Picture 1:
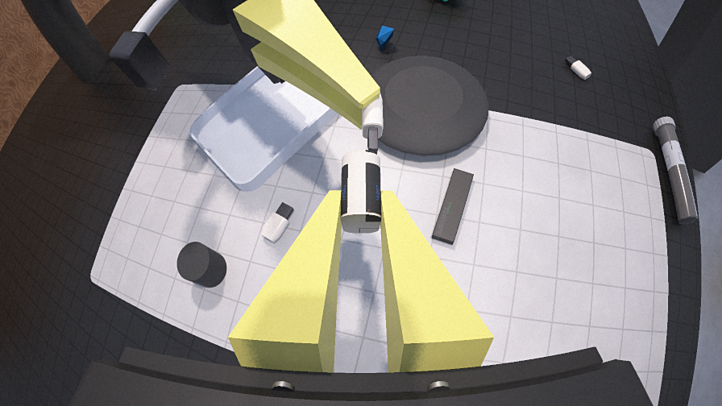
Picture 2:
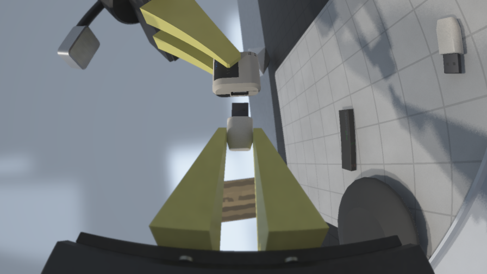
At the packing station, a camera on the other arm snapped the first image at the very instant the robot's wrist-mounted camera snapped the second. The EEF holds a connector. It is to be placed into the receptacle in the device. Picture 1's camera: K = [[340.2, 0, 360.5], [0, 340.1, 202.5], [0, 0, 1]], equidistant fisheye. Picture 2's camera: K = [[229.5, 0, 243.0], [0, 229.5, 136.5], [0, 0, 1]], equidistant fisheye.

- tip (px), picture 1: (372, 153)
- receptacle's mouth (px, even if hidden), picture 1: (364, 165)
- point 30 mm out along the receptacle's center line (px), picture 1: (364, 114)
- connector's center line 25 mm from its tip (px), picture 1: (372, 110)
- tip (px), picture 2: (240, 103)
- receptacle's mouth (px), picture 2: (239, 93)
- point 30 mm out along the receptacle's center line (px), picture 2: (241, 132)
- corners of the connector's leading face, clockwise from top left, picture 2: (231, 102), (248, 102), (248, 105), (232, 105)
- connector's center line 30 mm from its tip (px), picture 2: (239, 143)
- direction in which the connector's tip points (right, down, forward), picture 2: [0.01, -0.95, 0.32]
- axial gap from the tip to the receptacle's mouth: 6.5 mm
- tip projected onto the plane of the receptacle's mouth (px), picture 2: (239, 96)
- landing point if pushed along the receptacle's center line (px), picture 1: (372, 165)
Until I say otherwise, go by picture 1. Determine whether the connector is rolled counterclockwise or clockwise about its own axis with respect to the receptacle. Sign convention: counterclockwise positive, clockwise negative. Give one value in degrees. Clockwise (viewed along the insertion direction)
1.5
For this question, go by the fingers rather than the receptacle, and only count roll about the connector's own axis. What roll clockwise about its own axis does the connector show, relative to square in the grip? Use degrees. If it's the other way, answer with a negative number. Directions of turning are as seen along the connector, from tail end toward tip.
-3.0
